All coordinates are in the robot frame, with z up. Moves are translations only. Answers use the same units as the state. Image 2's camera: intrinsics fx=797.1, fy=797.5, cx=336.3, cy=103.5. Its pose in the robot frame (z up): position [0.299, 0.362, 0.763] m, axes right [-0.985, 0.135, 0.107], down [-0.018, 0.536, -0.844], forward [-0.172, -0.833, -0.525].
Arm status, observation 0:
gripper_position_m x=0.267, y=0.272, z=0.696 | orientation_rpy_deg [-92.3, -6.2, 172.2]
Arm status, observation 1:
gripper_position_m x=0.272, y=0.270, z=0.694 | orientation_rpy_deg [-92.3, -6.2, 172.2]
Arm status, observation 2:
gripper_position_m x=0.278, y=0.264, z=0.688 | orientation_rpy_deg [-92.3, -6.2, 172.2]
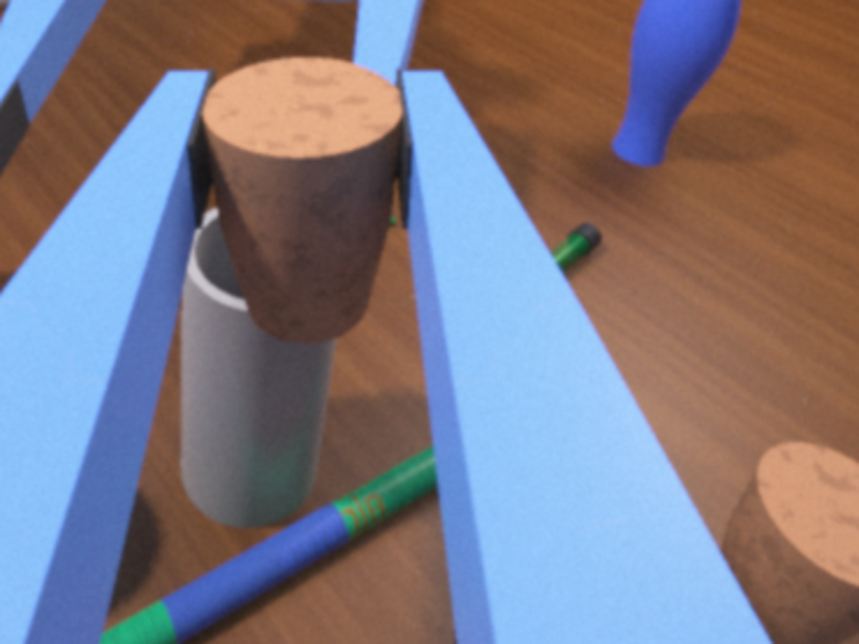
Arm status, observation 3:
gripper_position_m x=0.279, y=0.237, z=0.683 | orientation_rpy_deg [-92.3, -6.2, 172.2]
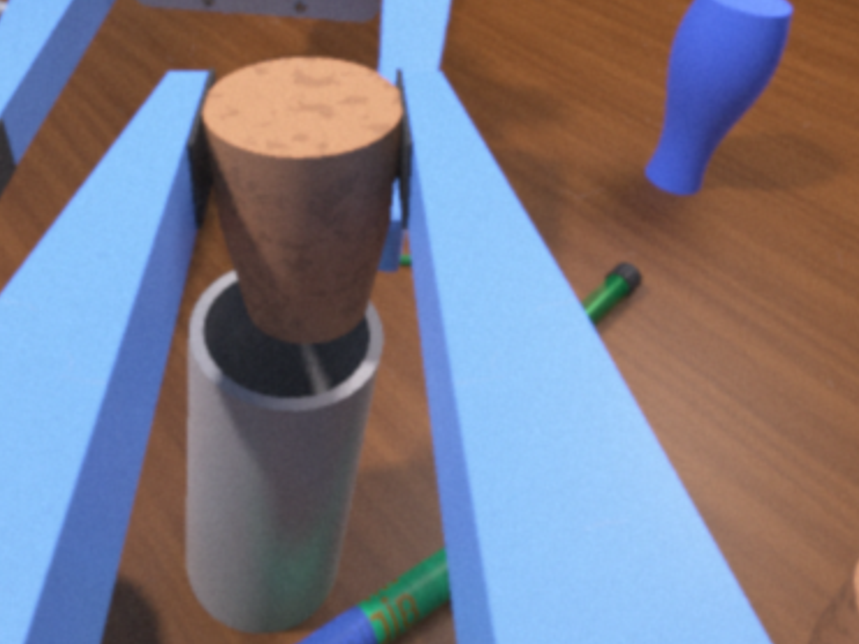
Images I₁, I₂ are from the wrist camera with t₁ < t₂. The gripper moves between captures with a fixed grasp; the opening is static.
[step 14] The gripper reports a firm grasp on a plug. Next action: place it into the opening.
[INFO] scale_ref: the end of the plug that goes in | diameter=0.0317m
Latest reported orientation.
[-92.3, -6.2, 172.2]
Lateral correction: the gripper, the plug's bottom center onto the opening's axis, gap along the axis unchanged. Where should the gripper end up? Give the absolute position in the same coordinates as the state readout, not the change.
x=0.283, y=0.242, z=0.683
